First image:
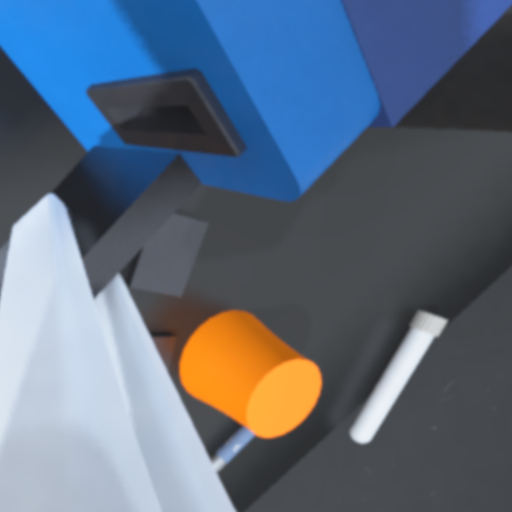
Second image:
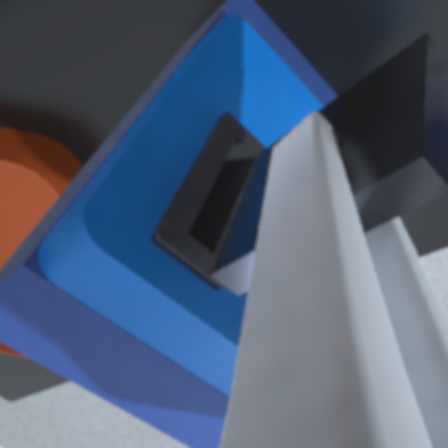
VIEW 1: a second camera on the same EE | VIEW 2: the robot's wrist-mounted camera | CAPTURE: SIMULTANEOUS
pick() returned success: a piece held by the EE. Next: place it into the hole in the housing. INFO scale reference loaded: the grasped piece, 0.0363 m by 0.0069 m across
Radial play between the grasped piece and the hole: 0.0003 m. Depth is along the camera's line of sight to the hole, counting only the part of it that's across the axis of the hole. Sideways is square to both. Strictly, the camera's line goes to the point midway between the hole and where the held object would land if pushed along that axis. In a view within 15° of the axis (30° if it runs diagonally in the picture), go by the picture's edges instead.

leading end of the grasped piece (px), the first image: (139, 160)
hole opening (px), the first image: (149, 119)
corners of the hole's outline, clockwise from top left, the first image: (105, 108), (187, 105), (206, 134), (122, 130)
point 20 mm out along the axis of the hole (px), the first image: (89, 184)
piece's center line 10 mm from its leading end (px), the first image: (105, 198)
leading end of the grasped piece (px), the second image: (248, 218)
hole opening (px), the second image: (226, 190)
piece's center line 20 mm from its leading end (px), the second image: (318, 175)
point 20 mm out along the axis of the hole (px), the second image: (283, 151)
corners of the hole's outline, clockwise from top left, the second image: (237, 136), (257, 155), (213, 254), (187, 233)
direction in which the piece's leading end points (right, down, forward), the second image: [-0.71, 0.38, 0.59]
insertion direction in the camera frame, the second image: [-0.72, 0.37, 0.59]
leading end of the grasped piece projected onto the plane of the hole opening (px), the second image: (211, 240)
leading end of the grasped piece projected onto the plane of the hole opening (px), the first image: (184, 112)

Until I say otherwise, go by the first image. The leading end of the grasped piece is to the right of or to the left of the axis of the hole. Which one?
right

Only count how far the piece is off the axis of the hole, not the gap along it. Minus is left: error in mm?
4 mm

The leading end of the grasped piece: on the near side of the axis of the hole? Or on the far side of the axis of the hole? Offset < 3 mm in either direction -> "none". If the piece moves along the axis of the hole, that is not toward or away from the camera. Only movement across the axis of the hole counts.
near side

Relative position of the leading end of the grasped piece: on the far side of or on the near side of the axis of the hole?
near side

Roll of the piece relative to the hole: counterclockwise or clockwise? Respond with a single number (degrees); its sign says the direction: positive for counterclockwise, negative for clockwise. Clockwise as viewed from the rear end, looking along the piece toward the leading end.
+2

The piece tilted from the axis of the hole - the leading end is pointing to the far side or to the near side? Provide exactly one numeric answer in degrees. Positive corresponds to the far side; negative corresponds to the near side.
0
